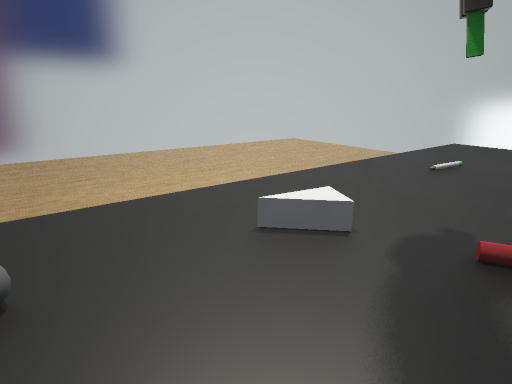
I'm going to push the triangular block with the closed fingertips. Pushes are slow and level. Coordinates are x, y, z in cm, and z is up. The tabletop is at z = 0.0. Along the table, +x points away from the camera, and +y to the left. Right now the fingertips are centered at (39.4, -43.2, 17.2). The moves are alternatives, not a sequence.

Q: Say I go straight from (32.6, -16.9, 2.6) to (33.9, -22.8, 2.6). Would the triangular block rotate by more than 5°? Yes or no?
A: No

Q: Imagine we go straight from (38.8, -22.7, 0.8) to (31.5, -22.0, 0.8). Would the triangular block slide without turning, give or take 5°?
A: No

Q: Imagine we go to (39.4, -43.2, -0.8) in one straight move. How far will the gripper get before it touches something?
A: About 17.1 cm
